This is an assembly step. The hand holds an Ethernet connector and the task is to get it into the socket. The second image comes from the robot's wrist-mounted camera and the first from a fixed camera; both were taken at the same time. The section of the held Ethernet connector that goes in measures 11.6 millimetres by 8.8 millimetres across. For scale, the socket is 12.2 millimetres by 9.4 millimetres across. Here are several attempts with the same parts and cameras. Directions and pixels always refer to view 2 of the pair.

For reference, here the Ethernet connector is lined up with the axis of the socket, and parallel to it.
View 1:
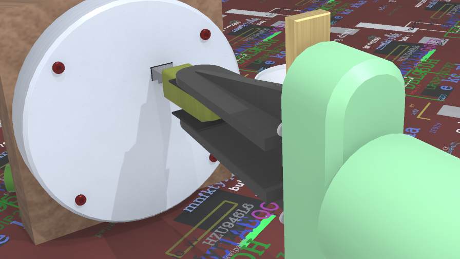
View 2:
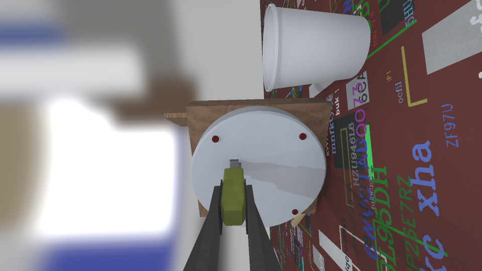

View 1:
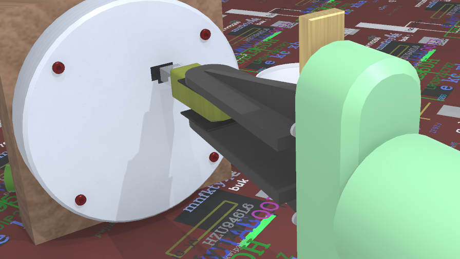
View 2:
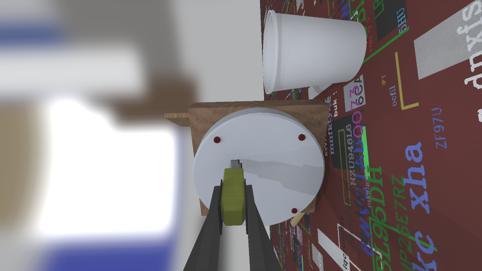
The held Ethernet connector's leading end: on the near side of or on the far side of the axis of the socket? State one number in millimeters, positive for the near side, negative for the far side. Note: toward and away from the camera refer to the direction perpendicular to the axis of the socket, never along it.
2.4
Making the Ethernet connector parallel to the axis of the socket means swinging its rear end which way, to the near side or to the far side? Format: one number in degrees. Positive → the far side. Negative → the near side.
0
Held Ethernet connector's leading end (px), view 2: [234, 166]
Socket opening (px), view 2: [235, 166]
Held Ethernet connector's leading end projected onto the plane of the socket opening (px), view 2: [234, 163]

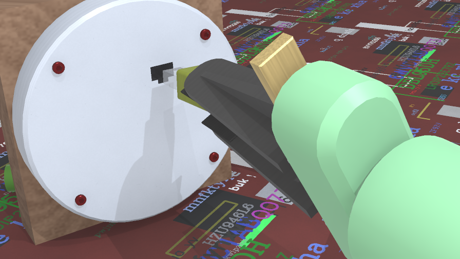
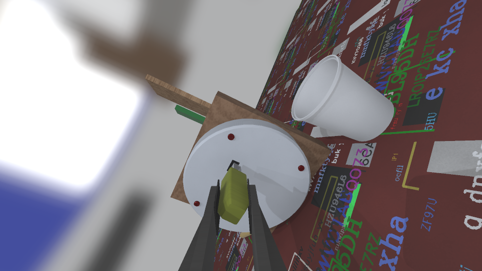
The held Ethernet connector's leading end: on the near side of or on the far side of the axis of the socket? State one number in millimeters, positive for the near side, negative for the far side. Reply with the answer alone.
1.8
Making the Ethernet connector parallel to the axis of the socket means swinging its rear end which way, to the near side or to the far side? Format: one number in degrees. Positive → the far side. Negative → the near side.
6
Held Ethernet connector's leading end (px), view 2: [234, 169]
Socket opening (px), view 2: [233, 166]
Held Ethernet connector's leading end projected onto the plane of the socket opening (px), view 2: [234, 165]

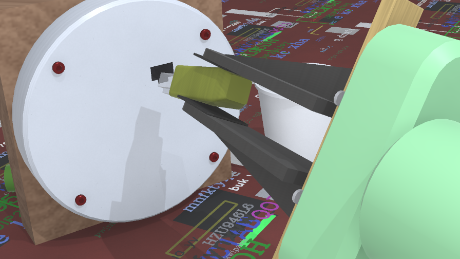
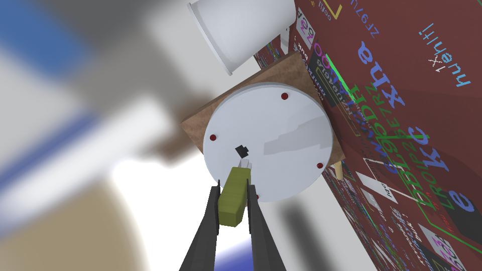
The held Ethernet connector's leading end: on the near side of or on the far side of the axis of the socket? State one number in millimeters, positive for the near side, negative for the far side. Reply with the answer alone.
-3.9
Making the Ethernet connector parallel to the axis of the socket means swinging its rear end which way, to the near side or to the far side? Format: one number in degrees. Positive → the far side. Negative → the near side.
-1
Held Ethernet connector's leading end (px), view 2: [245, 164]
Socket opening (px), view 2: [241, 151]
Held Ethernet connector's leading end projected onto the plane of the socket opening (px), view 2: [244, 155]

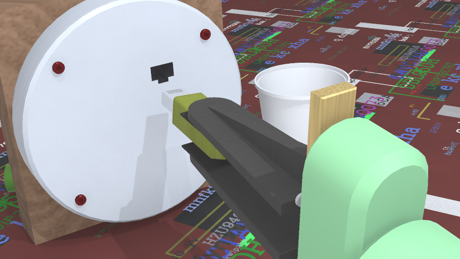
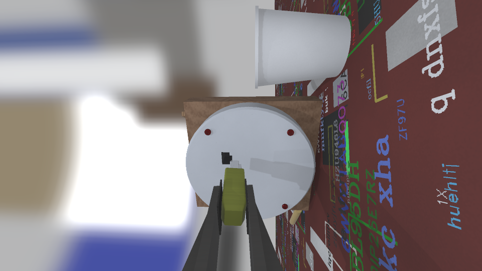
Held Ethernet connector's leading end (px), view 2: [234, 166]
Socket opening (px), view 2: [225, 158]
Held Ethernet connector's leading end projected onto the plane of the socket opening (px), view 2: [235, 159]

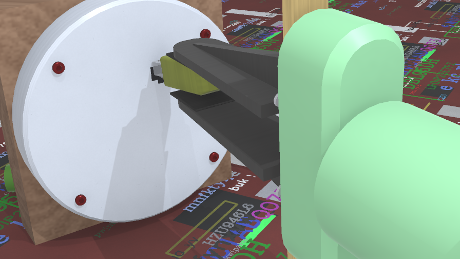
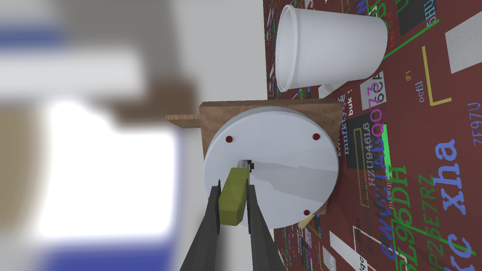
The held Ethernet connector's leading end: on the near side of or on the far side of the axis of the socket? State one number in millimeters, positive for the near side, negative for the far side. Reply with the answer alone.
0.8
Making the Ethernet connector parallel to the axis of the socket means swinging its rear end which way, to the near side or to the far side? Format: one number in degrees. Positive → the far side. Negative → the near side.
0
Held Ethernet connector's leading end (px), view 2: [243, 166]
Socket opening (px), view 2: [247, 166]
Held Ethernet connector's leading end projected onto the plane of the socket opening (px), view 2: [243, 165]
